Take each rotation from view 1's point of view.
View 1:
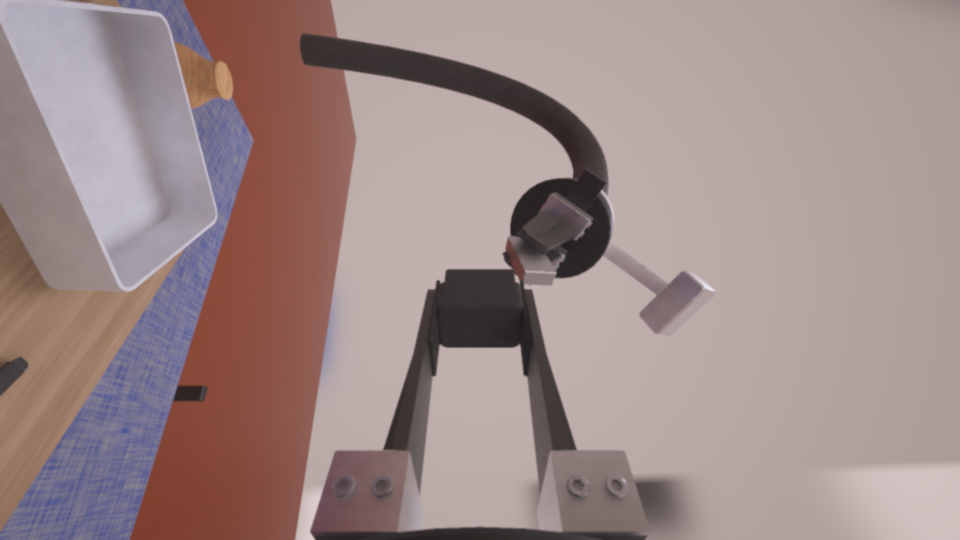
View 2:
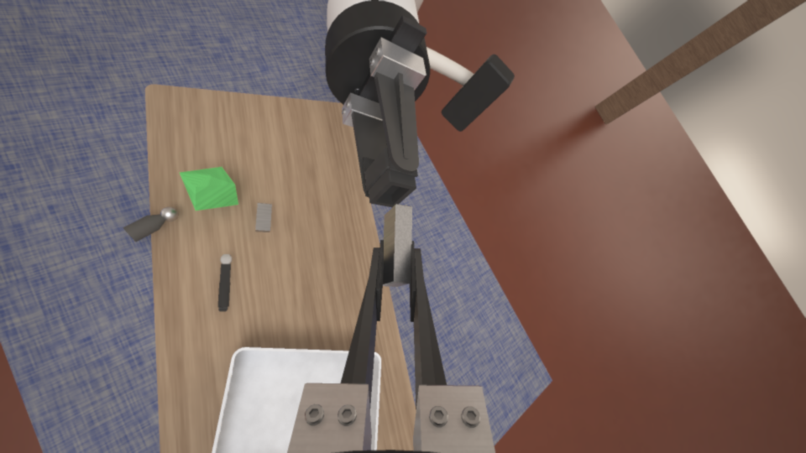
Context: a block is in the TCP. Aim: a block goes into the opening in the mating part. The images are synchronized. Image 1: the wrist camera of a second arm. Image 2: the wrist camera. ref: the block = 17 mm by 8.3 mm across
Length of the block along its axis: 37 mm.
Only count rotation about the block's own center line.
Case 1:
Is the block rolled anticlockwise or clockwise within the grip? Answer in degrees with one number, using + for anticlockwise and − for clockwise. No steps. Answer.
20

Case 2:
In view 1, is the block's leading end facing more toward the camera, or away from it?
toward
